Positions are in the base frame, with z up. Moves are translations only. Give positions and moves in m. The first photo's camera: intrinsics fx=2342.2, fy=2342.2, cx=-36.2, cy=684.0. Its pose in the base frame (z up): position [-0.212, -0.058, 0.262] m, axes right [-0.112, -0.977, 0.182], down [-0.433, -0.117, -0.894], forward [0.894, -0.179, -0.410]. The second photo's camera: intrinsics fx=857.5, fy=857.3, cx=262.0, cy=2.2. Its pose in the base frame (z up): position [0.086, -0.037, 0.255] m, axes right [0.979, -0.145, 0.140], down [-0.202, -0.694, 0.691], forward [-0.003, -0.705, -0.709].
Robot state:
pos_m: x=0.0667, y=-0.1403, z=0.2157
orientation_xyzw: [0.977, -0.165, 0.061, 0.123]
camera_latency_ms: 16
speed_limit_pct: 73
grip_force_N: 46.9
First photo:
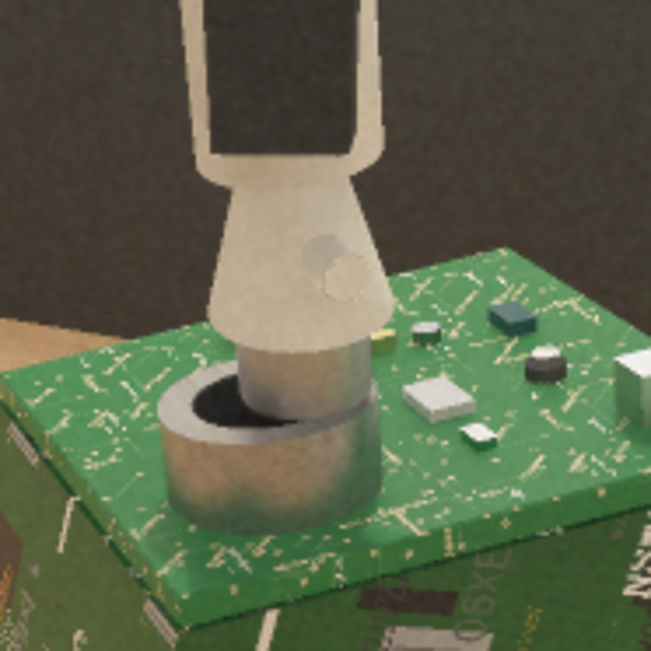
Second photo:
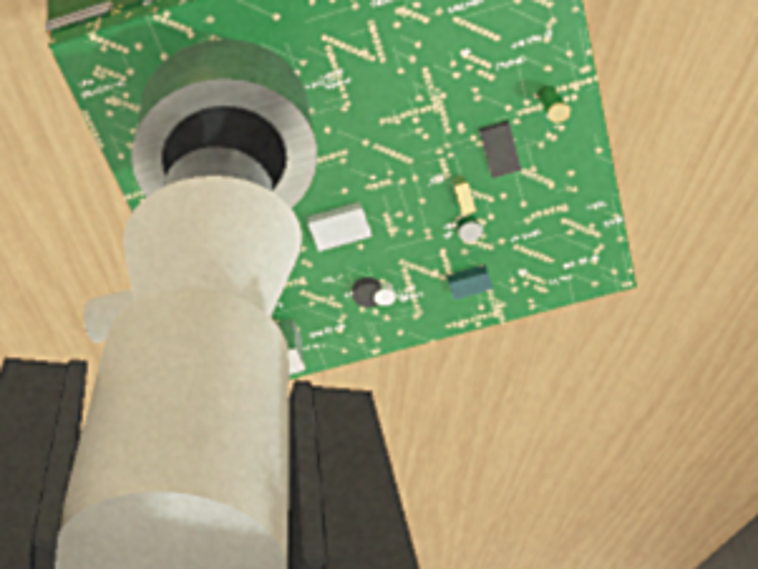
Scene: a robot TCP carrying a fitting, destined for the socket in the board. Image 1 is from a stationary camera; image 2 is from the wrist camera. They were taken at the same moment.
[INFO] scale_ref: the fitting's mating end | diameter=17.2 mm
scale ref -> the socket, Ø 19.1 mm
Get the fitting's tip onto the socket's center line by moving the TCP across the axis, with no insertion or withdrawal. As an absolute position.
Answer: x=0.0687, y=-0.1356, z=0.2141
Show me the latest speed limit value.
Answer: 73%
